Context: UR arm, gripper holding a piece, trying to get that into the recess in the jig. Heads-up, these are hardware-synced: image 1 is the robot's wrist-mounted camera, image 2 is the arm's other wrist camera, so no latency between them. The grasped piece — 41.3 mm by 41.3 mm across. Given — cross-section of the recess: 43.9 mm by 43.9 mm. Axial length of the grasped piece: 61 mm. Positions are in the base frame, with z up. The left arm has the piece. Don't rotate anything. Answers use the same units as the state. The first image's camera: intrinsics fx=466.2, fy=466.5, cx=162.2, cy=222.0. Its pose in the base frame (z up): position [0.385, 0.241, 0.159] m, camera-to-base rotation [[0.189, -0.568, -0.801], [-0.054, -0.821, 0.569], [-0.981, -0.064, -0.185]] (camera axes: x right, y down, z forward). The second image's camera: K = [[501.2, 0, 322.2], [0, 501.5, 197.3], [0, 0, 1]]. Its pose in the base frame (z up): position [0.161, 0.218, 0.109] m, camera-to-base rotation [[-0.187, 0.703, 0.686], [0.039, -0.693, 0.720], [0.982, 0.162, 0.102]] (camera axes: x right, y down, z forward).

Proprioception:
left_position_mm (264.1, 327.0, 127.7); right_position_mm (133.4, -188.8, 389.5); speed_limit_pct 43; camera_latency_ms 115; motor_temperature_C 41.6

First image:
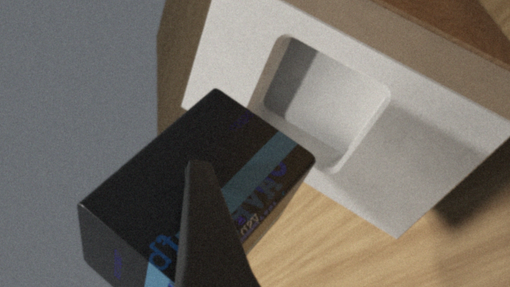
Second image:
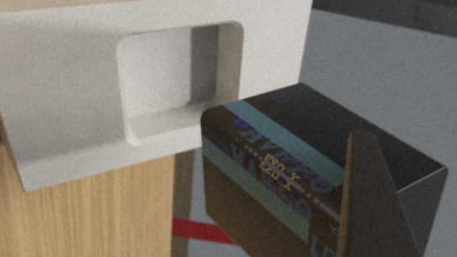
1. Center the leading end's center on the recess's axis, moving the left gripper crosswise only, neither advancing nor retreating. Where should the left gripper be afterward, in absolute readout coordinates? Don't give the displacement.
(264.1, 323.3, 123.0)
